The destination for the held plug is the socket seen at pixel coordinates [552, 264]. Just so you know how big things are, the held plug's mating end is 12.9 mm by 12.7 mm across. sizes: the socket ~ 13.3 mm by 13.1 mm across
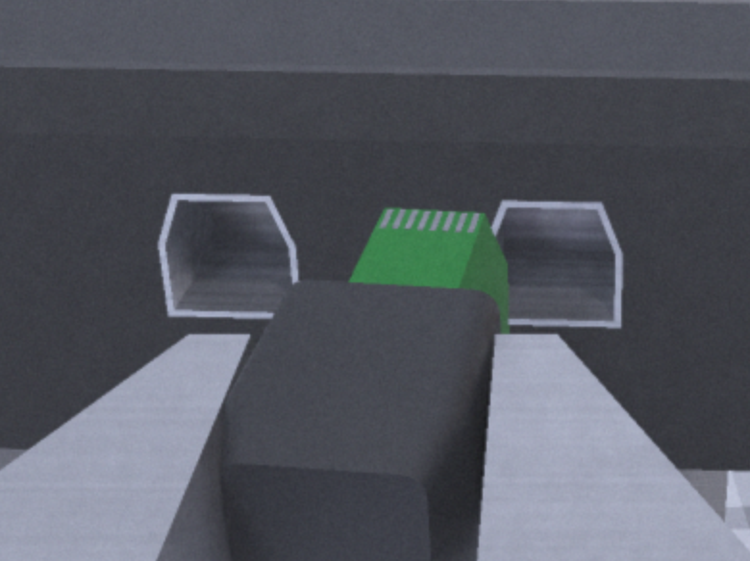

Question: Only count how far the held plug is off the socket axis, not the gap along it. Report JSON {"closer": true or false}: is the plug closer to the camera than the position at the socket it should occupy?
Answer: {"closer": true}
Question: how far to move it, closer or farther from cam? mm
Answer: farther, 7.0 mm
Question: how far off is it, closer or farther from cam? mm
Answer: closer, 7.0 mm
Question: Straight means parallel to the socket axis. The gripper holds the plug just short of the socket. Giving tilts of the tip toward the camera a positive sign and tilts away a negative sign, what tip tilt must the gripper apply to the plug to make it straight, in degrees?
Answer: -4°
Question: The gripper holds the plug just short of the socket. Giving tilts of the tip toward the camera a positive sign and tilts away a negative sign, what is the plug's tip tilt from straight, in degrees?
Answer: +4°
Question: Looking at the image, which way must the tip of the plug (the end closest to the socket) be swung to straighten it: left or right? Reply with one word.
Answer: left
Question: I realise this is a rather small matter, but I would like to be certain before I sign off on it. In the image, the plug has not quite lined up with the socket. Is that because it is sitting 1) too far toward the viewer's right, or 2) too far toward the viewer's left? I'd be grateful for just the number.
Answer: 2
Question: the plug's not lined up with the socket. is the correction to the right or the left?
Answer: to the right
